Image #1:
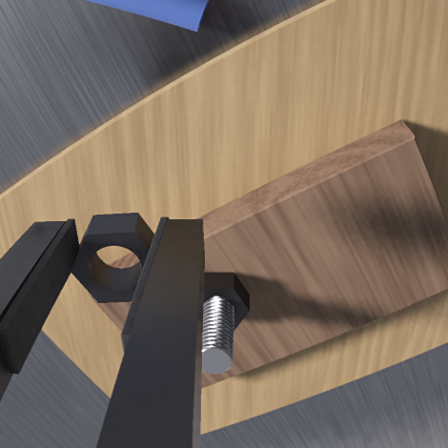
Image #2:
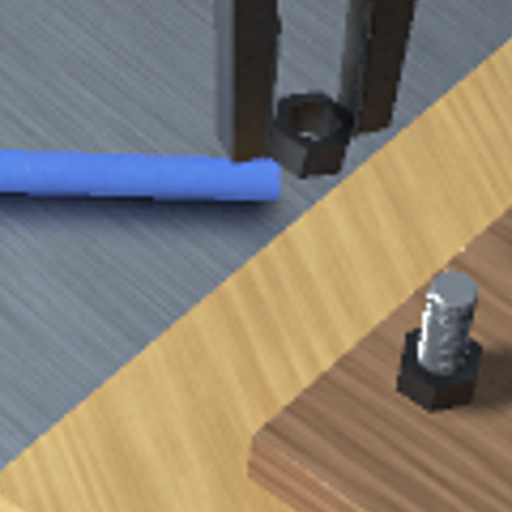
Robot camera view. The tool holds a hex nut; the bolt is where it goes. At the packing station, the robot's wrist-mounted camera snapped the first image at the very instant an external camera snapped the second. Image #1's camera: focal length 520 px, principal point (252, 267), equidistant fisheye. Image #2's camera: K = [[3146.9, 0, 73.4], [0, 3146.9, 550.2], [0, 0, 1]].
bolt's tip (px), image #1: (213, 361)
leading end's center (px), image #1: (120, 247)
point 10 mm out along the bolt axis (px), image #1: (210, 398)
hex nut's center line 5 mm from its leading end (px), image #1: (116, 263)
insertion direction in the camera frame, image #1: [0.00, -0.57, 0.82]
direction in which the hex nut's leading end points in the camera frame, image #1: [-0.11, -0.54, 0.83]
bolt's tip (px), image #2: (454, 288)
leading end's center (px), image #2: (306, 150)
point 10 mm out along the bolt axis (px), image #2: (462, 247)
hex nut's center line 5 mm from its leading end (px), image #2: (311, 128)
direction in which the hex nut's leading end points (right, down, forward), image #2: [-0.13, 0.63, 0.77]
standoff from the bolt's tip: 4.9 mm
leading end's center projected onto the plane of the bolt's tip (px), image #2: (303, 171)
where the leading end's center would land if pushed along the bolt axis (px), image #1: (125, 232)
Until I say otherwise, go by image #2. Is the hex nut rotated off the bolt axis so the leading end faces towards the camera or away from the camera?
towards
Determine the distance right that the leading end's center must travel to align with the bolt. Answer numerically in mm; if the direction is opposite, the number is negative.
+27.5
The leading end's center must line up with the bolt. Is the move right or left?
right
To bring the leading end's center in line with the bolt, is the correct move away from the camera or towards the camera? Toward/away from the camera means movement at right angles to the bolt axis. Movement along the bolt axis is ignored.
towards
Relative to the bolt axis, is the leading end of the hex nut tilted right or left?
left
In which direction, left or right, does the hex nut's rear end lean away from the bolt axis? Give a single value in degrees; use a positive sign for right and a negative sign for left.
+5
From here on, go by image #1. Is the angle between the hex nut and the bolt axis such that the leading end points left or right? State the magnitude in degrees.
left, 6°
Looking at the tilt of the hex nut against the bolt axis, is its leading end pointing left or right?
left
